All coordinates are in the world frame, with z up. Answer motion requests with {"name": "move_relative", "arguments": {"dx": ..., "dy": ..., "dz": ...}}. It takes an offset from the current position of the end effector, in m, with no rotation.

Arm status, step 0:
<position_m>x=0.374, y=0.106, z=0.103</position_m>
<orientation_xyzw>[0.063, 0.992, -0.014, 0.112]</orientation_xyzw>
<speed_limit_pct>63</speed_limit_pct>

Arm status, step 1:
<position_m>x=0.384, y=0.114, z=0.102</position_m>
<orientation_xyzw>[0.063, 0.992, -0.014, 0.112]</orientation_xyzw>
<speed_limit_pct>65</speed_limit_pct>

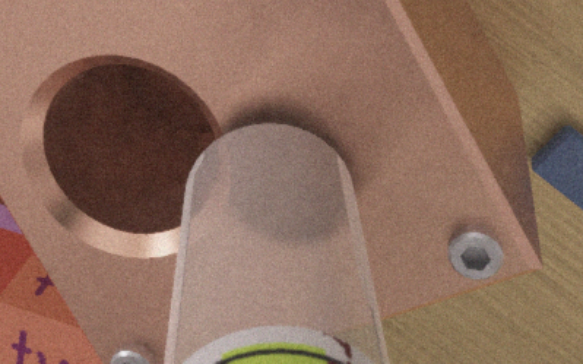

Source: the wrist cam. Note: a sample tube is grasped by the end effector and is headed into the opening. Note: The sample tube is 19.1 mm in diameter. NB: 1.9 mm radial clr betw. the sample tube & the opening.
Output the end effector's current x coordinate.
0.384 m
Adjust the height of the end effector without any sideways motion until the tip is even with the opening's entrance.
{"name": "move_relative", "arguments": {"dx": 0.000, "dy": 0.000, "dz": -0.002}}
